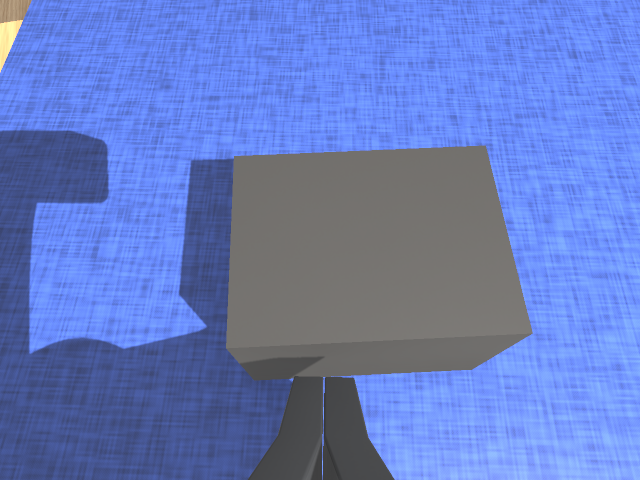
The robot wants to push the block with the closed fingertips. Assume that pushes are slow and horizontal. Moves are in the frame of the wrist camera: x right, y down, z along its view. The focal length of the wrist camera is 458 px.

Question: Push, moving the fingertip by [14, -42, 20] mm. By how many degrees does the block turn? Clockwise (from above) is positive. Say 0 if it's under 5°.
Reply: 0

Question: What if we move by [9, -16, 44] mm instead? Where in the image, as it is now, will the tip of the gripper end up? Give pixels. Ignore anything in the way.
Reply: [346, 325]

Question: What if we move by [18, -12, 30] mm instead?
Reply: [377, 343]
